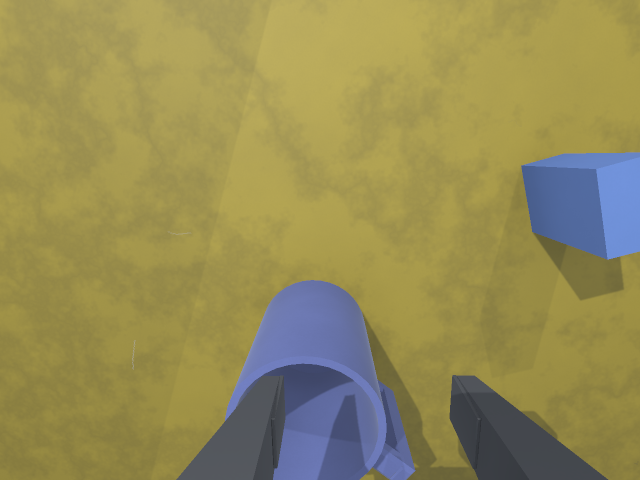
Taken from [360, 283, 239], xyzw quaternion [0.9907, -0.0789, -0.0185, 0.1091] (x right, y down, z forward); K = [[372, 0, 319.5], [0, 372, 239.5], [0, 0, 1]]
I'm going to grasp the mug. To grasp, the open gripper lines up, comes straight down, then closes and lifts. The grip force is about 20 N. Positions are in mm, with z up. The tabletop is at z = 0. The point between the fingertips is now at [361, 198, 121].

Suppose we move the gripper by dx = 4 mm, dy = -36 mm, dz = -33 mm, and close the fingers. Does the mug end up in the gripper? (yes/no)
yes

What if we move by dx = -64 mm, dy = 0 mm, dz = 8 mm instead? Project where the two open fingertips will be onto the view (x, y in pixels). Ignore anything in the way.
[100, 436] and [270, 436]

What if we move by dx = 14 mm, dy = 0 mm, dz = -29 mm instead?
[324, 350] and [462, 349]

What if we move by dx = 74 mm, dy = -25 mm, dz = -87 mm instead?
[431, 325] and [532, 324]
